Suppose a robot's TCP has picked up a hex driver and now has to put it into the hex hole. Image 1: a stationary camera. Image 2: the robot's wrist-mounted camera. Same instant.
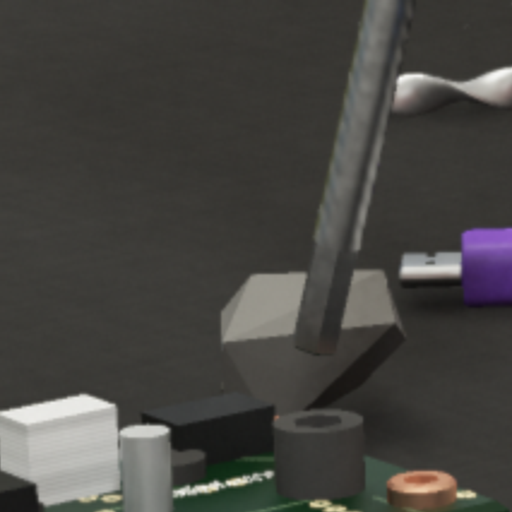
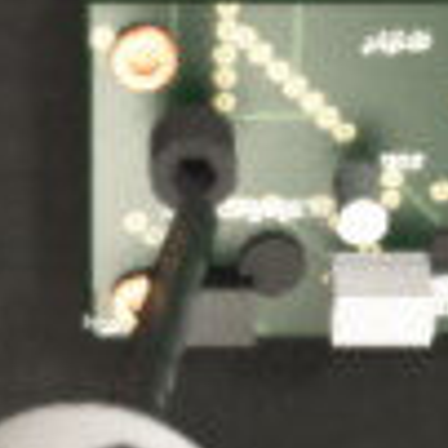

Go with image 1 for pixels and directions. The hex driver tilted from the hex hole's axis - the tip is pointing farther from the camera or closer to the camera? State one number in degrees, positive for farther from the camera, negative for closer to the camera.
8
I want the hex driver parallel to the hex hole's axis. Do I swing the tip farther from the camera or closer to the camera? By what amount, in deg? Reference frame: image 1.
closer, 8 deg
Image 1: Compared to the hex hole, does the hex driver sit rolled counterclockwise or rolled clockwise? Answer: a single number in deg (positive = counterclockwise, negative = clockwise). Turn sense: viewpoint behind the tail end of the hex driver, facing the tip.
0
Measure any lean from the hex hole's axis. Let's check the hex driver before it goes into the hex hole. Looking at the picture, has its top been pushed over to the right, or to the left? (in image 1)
Right
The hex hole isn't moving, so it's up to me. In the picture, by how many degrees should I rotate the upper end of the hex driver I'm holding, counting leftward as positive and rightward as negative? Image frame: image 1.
14°
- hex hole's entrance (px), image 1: x=318, y=421
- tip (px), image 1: x=313, y=347
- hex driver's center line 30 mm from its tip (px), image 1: x=385, y=23
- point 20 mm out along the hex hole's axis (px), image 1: x=308, y=197
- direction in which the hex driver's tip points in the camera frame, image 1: [-0.19, 0.86, 0.48]
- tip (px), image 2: x=196, y=217
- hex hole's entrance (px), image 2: x=193, y=177
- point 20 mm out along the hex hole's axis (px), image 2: x=200, y=301
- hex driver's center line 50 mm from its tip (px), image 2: x=126, y=435
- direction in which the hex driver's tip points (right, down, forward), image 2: [0.13, -0.44, 0.89]
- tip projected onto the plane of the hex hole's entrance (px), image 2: x=194, y=178
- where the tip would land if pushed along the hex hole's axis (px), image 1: x=316, y=421
